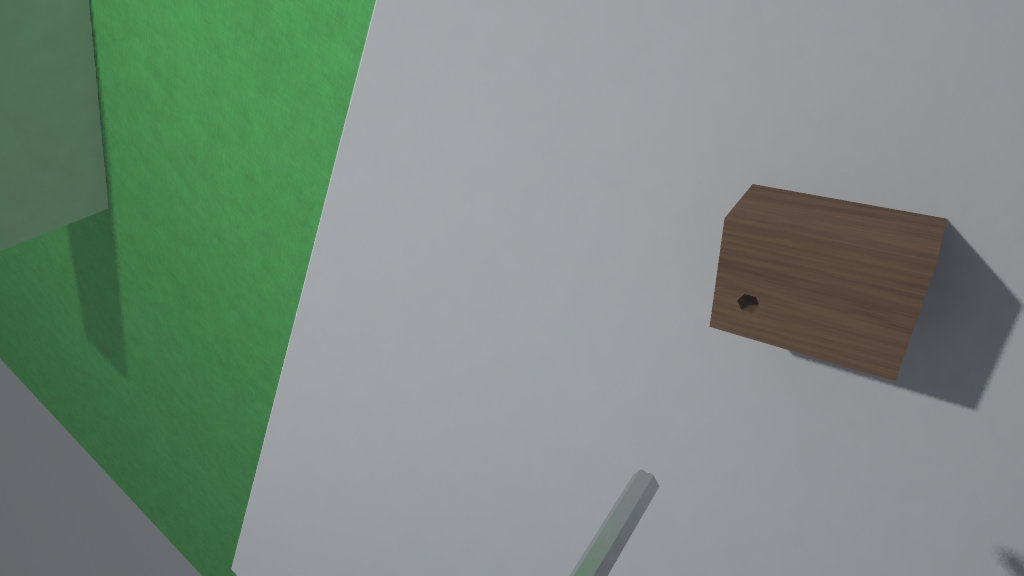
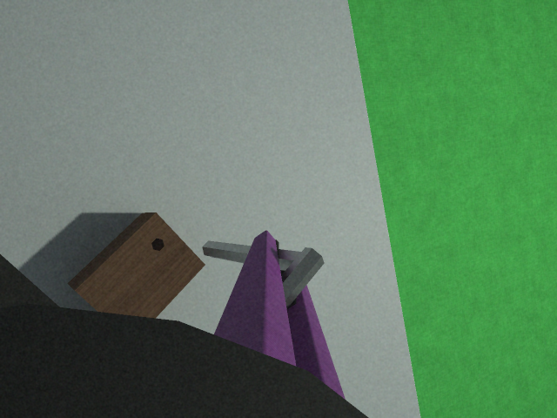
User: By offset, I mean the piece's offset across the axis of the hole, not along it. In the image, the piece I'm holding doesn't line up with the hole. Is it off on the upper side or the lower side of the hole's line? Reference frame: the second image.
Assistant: upper
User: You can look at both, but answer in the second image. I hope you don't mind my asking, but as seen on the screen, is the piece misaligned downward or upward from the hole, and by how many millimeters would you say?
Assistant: Upward, 1.6 mm
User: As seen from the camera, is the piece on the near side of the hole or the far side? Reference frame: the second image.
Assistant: near
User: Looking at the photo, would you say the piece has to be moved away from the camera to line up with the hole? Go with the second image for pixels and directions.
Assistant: Yes
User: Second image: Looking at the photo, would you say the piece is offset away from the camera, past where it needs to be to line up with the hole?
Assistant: No
